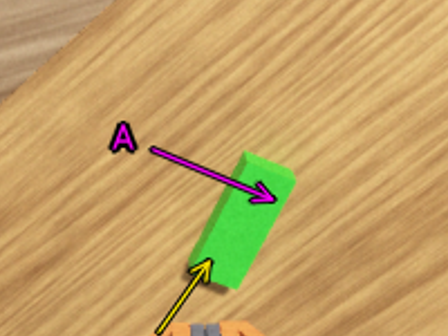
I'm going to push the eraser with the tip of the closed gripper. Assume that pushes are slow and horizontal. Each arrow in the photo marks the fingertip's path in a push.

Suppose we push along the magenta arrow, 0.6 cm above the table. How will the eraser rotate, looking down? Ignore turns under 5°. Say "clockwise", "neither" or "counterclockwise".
clockwise

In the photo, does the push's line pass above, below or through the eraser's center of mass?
Above it

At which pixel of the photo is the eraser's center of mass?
(240, 221)

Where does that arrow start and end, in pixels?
From (152, 149) to (271, 199)
